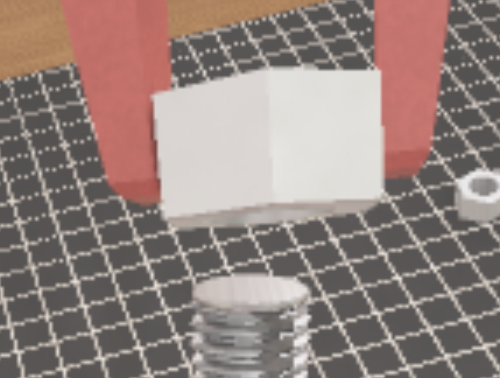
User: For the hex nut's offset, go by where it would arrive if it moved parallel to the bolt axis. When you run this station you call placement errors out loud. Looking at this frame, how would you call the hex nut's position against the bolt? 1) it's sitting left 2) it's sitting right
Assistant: 2
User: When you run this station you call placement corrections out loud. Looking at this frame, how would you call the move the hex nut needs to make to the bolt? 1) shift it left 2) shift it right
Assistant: 1
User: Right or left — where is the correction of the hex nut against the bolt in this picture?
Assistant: Left
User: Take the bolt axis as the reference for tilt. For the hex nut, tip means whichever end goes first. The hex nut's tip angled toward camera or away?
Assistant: toward
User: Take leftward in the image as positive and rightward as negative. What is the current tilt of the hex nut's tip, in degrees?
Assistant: -5°
